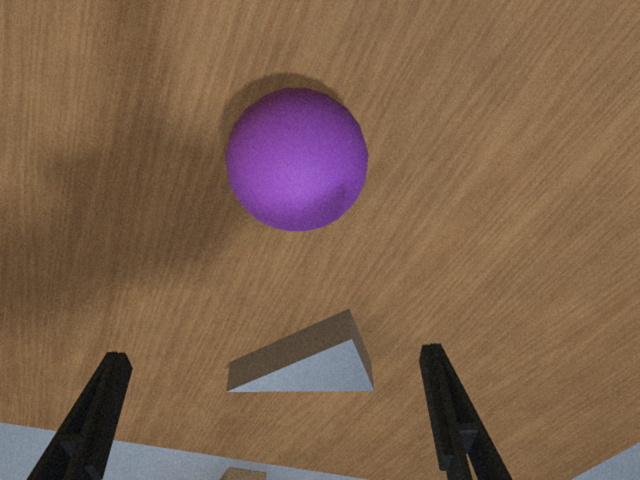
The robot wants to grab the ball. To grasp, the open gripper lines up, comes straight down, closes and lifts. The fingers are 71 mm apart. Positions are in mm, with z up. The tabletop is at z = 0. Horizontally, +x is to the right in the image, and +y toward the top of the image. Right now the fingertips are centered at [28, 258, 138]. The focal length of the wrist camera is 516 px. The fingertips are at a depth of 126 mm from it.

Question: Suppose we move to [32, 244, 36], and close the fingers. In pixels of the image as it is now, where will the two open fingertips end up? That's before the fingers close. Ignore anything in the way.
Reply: [209, 162] and [383, 159]

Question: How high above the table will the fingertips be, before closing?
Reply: 36 mm

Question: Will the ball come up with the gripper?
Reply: Yes.

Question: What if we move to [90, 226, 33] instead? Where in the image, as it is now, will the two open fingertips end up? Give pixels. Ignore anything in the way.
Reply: [350, 191] and [512, 187]

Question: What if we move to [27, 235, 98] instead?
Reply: [174, 294] and [388, 289]

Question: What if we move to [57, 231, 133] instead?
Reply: [262, 397] and [507, 390]
